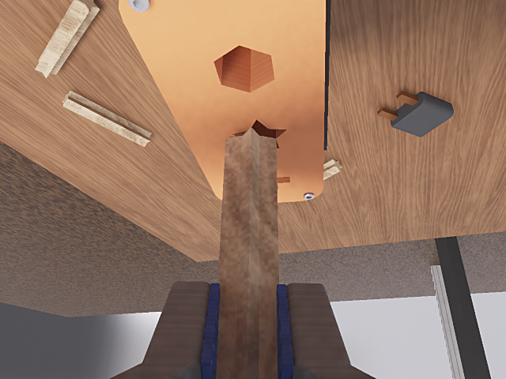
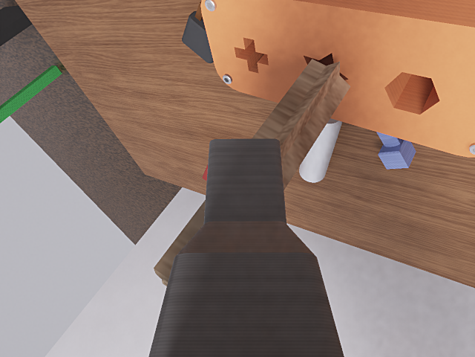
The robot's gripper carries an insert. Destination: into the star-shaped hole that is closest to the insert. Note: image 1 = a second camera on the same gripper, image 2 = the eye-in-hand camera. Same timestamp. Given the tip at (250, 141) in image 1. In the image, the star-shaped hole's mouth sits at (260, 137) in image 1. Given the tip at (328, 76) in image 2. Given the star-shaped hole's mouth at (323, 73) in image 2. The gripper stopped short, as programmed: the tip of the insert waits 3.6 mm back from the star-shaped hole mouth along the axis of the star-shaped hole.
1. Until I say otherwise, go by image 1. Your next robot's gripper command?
Turn the insert 10 deg counterclockwise, as seen from its back end. Move the insert 2.8 mm right and 3.0 mm away from the camera. Then push it straight in.
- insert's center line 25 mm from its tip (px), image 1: (249, 220)
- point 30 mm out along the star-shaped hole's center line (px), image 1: (260, 230)
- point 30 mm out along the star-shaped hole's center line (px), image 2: (278, 135)
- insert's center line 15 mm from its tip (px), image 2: (307, 107)
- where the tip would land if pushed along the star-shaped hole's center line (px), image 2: (333, 69)
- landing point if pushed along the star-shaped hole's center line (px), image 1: (251, 131)
